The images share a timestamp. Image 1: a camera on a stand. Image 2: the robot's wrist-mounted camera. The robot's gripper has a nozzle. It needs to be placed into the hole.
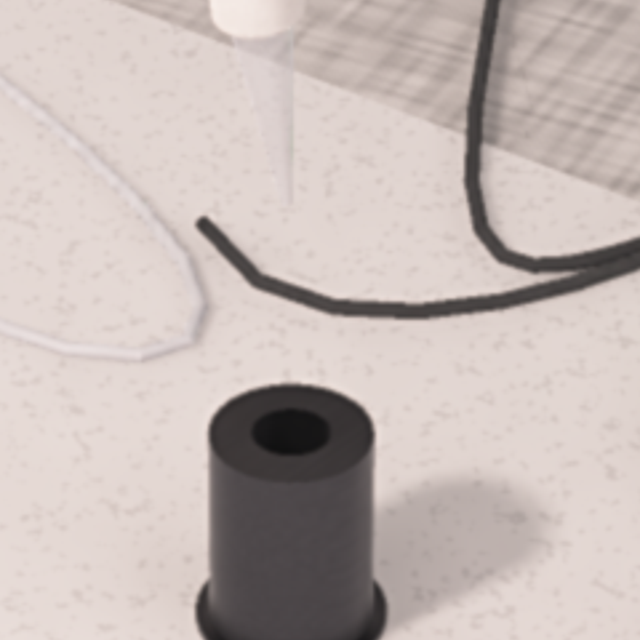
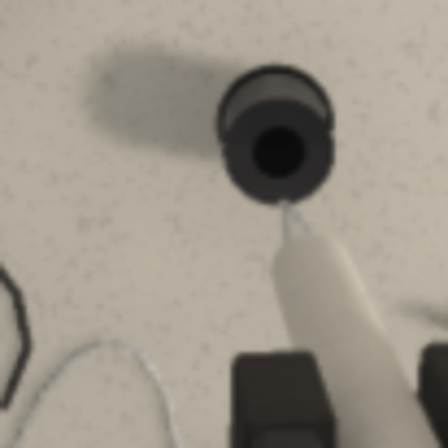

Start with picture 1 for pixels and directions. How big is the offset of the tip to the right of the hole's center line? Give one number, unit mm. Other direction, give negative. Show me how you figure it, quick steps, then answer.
Tip at (287, 203), hole at (291, 432)
Gap along the axis ≈ 36.6 mm
Pushed straight in, it lands at (287, 430)
Its miss has a component of 3.9 px to the left
Scale that way ≈ 7.42 px/mm
Offset = 3.9 / 7.42 = 0.5 mm
=> -0.5

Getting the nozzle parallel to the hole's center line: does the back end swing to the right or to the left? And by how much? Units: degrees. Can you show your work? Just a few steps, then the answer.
Tip at (287, 203)
20 mm back along its center line: (268, 75)
If it were straight, that would be at (287, 73)
The difference has a component of 18.7 px to the left
At about 7.77 px/mm, that's 18.7 / 7.77 = 2.4 mm
Its back end leans asin(2.4 / 20) = 7° that way, so its tip points to the right
=> 7° right

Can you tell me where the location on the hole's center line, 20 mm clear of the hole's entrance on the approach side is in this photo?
(291, 309)

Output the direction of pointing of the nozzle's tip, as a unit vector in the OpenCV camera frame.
[0.12, 0.85, 0.51]

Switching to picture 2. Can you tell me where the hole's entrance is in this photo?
(279, 152)

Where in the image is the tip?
(285, 203)

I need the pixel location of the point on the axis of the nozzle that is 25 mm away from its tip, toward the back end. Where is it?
(306, 257)

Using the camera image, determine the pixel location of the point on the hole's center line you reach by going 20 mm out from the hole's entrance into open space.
(282, 176)

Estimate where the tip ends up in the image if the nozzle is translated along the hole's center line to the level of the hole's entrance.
(279, 155)
